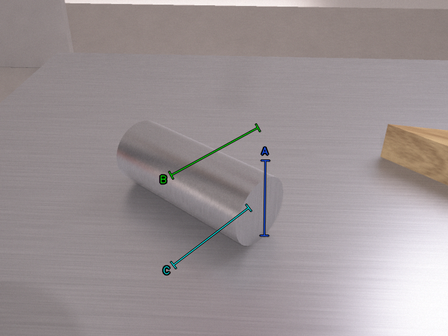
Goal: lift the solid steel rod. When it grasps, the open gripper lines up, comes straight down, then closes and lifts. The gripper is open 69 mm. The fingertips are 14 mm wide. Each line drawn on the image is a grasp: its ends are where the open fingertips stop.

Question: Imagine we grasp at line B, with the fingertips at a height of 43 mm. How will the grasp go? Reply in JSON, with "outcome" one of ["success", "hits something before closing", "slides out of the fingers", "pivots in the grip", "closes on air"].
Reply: {"outcome": "closes on air"}
